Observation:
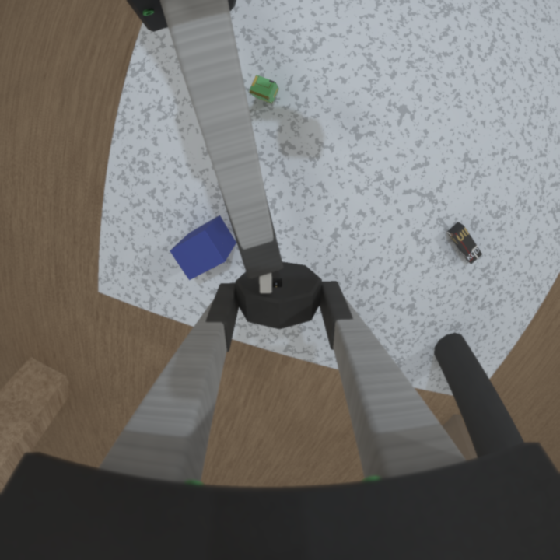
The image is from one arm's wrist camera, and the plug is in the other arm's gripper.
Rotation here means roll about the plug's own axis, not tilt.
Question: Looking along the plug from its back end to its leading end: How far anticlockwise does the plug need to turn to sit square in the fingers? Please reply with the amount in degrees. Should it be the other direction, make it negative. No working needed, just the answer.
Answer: 12.1
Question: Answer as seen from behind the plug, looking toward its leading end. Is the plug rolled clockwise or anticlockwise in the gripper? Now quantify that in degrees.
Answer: 12.1 deg clockwise
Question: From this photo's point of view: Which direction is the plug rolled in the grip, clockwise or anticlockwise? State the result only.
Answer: Clockwise
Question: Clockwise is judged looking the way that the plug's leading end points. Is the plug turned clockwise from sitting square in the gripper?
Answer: Yes
